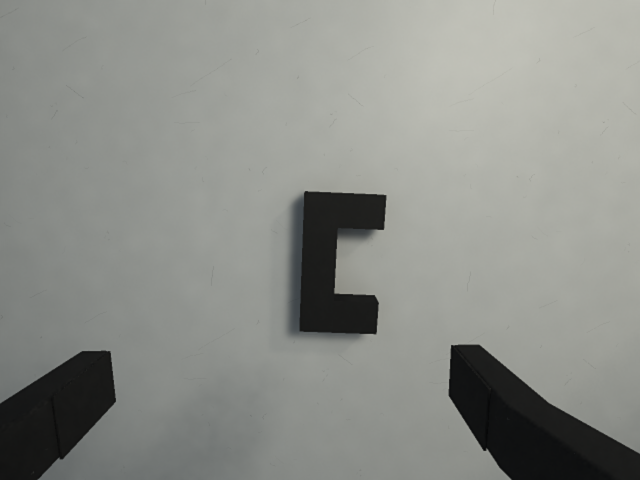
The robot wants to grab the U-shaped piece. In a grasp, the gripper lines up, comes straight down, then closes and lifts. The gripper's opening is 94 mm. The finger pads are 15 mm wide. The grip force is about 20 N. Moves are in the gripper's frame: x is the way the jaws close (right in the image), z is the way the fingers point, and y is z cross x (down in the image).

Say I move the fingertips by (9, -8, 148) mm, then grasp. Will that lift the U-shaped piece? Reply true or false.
true
